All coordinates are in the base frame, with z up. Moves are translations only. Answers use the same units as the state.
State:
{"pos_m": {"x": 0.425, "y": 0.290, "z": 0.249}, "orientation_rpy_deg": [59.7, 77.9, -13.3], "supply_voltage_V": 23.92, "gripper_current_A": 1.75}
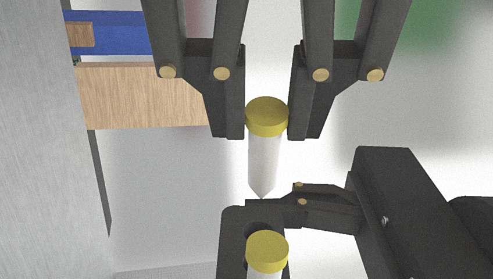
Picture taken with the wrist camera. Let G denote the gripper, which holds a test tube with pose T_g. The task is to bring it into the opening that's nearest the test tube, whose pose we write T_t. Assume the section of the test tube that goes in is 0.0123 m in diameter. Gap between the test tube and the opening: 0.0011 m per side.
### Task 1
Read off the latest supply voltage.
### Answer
23.92 V
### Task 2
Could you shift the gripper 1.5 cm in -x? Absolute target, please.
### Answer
{"x": 0.410, "y": 0.290, "z": 0.249}
